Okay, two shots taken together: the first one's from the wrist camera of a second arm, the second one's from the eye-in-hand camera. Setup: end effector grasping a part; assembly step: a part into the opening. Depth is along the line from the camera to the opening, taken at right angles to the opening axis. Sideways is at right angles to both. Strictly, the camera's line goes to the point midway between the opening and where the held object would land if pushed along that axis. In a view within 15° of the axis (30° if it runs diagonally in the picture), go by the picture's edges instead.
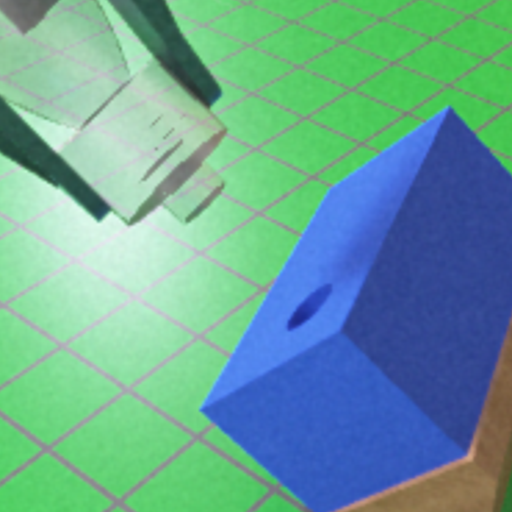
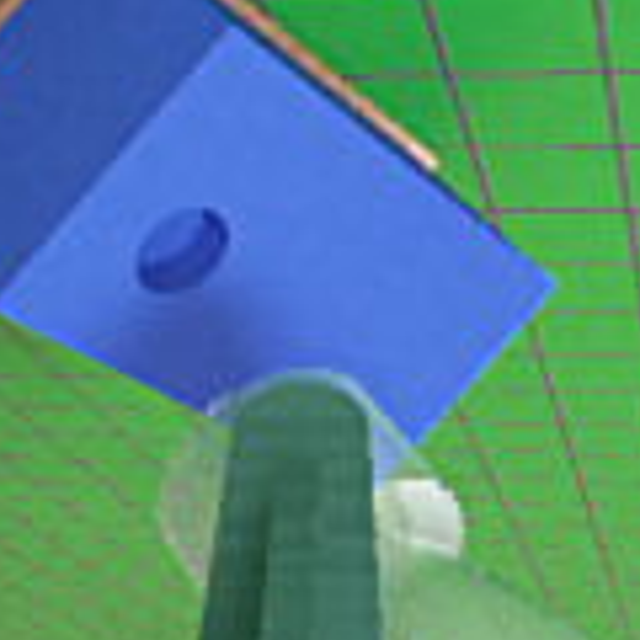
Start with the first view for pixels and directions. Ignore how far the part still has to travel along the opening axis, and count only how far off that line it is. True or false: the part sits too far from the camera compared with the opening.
False
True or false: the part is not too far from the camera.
True
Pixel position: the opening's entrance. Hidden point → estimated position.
x=309, y=306
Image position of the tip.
x=204, y=203
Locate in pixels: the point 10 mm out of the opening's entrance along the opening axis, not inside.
x=262, y=260
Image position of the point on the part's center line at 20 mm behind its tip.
x=96, y=95
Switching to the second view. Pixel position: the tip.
x=236, y=424
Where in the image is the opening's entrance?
x=182, y=251
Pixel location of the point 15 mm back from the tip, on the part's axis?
x=330, y=550
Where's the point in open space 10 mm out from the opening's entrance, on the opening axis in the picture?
x=233, y=312
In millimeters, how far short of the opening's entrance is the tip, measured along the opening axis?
23 mm
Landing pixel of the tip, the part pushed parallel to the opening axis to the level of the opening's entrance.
x=117, y=269
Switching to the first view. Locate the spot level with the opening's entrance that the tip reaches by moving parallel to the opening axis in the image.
x=318, y=314
